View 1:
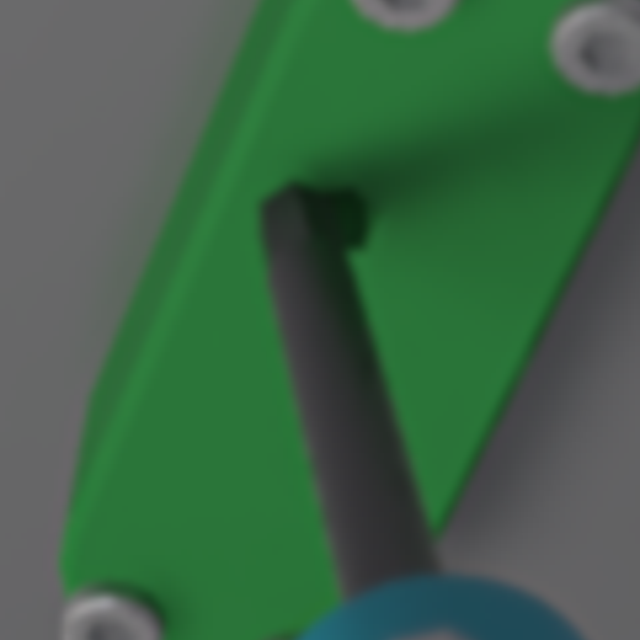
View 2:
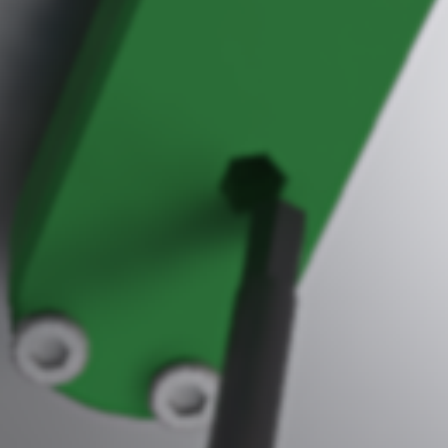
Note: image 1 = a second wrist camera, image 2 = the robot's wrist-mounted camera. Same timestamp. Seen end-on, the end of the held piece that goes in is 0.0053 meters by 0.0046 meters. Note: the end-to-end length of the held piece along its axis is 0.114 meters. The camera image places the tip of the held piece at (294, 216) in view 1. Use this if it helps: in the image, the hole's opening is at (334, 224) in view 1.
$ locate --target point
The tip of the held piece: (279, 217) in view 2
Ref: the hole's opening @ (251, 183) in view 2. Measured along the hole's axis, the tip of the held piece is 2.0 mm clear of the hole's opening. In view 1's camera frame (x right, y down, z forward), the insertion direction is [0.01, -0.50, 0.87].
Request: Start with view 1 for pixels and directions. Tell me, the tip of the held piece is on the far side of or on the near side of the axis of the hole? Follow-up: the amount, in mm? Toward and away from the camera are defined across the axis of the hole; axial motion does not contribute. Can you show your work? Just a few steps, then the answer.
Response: View 1: leading end at (294, 216), hole at (334, 224)
View 2: leading end at (279, 217), hole at (251, 183)
Let g be the gap along the axis, d the offset away from view 1's camera, and s the offset to the right in view 1
s ≈ -2.6 mm
In view 1 it looks -0.2 mm out along the axis: 0.65 g + 0.76 d + 0.01 s = -0.2
In view 2 it looks 3.3 mm out along the axis: 0.41 g - 0.86 d - 0.3 s = 3.3
Solving: g = 2.0 mm, d = -2.0 mm
Answer: 2.0 mm to the near side
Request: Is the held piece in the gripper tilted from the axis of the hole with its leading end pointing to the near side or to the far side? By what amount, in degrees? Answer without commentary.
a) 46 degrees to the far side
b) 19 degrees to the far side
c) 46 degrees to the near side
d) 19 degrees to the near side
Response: b
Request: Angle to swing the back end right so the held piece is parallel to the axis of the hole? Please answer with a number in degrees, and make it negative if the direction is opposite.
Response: -8
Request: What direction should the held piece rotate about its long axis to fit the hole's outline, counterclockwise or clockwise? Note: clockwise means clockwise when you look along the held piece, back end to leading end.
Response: Clockwise
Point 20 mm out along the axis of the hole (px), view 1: (312, 444)
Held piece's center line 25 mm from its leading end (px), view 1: (338, 381)
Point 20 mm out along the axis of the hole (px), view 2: (271, 287)
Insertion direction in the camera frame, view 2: [-0.01, -0.47, 0.88]
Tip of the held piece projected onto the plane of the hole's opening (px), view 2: (277, 208)
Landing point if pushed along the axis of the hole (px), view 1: (297, 196)
